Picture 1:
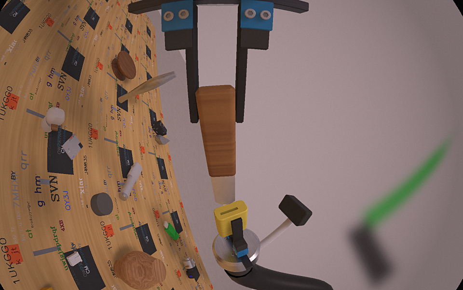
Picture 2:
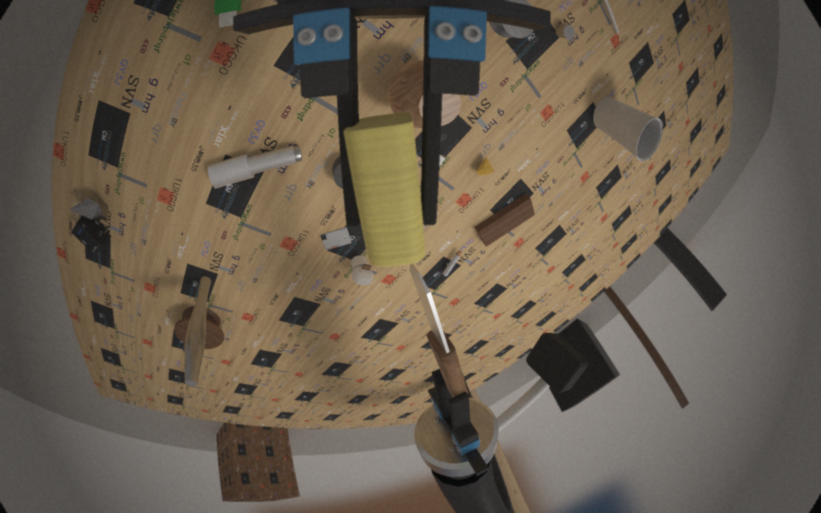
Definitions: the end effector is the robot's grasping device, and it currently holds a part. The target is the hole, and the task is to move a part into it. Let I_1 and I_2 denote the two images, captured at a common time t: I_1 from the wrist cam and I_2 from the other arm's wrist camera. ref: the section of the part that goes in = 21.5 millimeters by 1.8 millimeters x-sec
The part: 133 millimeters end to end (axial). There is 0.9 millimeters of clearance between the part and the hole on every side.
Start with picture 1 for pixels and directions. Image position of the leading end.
(225, 204)

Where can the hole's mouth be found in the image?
(229, 211)

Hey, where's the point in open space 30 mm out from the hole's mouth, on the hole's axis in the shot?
(227, 195)

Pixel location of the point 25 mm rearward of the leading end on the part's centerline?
(224, 192)

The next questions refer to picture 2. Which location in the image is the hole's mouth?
(400, 233)

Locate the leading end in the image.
(414, 268)

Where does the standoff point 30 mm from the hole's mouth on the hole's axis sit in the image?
(408, 290)

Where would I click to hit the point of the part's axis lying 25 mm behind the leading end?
(427, 304)

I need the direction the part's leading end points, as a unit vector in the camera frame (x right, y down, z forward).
[-0.28, -0.76, -0.58]

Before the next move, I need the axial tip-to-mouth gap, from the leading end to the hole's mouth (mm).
21.3

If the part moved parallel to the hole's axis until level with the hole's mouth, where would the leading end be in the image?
(410, 226)

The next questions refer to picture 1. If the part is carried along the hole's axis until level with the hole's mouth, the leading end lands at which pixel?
(226, 214)

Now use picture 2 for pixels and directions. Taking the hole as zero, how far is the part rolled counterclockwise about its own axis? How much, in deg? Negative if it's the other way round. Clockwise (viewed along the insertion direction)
-19.9

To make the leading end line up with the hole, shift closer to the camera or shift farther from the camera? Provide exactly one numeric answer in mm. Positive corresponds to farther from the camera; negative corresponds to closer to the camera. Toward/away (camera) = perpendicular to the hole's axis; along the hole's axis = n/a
-4.9

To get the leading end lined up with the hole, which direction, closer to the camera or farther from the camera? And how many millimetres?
4.9 mm closer

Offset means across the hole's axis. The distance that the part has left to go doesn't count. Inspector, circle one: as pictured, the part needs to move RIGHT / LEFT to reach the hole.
Left

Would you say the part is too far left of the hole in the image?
No

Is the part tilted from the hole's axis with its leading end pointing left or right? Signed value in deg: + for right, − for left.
-10.2

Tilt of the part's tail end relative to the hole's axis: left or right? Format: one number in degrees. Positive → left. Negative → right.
-10.2

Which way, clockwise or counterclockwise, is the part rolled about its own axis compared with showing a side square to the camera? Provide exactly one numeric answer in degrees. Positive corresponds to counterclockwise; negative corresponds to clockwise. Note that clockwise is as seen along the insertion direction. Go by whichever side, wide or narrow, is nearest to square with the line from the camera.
-11.2

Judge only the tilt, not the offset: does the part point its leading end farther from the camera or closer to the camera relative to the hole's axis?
closer
